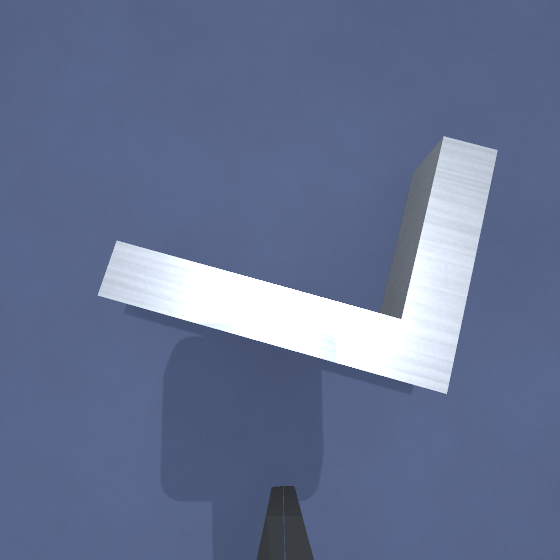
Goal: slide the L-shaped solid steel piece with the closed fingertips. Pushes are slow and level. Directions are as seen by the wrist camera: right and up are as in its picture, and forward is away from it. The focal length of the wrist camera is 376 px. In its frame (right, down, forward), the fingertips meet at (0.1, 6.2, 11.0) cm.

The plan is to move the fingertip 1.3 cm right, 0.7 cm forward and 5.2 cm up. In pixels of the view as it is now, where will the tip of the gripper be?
(323, 311)

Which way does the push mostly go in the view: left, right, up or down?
up

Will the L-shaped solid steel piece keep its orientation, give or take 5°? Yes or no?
Yes
